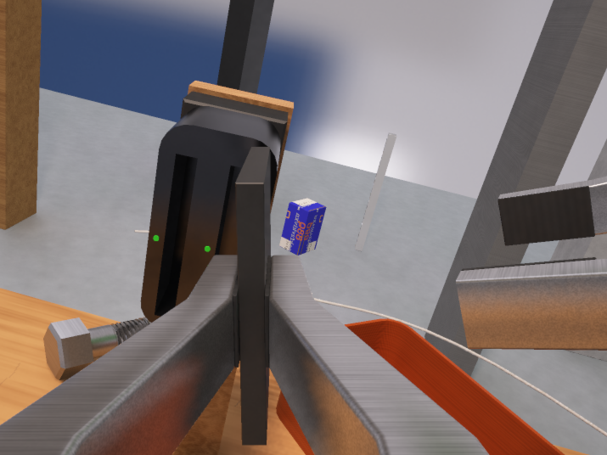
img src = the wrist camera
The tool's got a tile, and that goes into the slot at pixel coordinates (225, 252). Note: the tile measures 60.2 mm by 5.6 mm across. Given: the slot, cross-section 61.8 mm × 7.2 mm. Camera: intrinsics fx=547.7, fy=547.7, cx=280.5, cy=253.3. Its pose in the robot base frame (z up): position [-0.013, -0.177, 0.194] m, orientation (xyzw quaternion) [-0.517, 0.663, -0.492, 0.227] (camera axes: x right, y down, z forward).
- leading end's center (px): [261, 242]
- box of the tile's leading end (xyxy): [251, 146, 271, 328]
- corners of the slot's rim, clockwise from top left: [230, 165], [252, 170], [221, 328], [202, 324]
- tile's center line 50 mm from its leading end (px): [254, 302]
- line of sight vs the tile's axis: 16°
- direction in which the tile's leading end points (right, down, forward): [0.00, -0.30, 0.95]
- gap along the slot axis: 12 mm
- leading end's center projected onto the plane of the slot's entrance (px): [264, 228]
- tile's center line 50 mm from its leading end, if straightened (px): [248, 326]

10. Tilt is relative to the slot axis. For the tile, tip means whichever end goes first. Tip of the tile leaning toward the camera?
No

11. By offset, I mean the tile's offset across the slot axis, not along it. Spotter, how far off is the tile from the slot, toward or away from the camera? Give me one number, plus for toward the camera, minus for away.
+12 mm

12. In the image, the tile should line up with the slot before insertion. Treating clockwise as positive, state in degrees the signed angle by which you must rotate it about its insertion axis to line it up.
+12°

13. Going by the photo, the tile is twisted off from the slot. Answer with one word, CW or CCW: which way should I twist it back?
CW

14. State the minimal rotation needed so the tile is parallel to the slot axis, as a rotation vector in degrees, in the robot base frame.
[-3, -7, 0]

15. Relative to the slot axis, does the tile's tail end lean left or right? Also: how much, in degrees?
0°

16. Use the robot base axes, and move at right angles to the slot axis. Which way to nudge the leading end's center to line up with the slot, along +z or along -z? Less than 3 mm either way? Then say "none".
-z

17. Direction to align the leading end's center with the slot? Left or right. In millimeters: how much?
left, 11 mm

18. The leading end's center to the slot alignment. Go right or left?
left

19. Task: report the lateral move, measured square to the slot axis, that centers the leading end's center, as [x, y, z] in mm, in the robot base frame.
[4.5, 10.4, -11.8]

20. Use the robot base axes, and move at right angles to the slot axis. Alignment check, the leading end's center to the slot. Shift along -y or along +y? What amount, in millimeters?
+y, 10 mm
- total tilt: 7°
